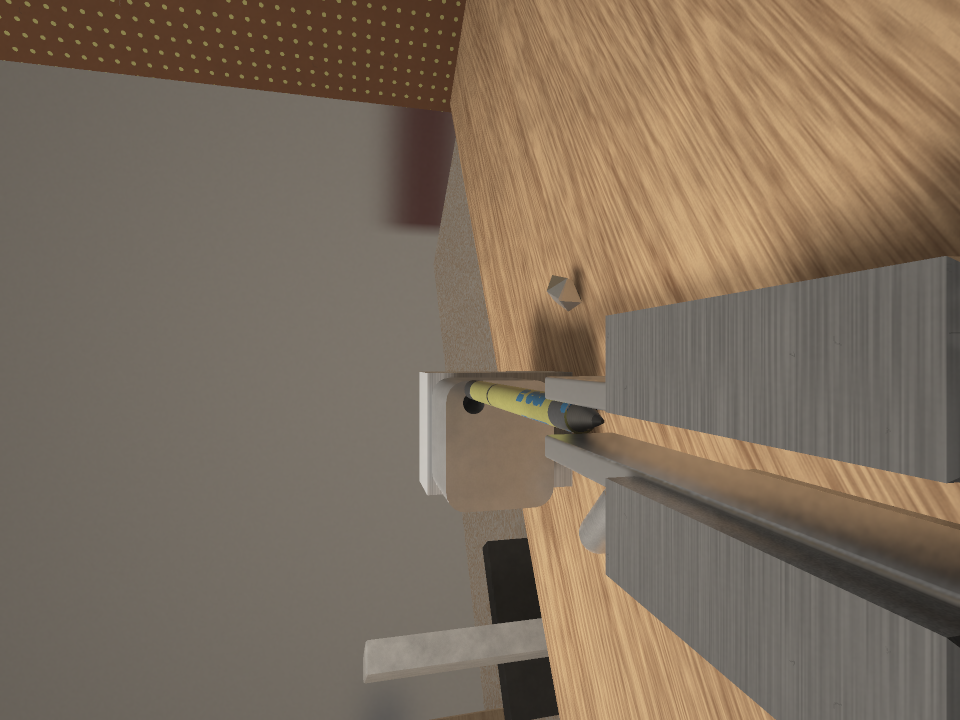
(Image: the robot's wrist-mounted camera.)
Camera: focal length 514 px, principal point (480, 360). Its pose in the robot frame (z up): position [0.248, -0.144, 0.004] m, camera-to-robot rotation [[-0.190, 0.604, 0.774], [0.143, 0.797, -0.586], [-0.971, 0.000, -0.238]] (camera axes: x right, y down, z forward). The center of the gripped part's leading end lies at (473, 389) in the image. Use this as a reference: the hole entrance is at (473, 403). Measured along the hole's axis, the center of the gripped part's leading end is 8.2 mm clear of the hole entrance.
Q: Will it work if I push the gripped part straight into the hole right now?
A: No. Shift the gripped part 2.3 mm right and 7.0 mm down in the image. Then push it straight in.
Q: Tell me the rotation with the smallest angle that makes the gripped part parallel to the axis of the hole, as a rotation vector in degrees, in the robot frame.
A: [0, 0, 0]
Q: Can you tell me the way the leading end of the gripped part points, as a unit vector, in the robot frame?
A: [0.80, -0.60, 0.00]
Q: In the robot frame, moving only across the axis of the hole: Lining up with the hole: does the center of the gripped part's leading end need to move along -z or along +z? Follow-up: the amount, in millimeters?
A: -z, 2.3 mm
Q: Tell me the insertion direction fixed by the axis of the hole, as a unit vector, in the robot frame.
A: [0.80, -0.60, 0.00]
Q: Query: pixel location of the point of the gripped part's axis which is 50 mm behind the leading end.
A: (503, 397)
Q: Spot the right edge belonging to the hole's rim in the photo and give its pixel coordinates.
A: (484, 402)
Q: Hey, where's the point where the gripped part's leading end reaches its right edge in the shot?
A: (480, 389)
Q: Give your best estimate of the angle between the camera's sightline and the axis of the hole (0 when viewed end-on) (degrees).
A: 14 degrees
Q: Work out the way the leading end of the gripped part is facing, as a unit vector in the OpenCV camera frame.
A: [-0.24, 0.00, 0.97]
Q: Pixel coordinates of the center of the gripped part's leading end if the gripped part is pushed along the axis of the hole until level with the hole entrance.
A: (469, 388)
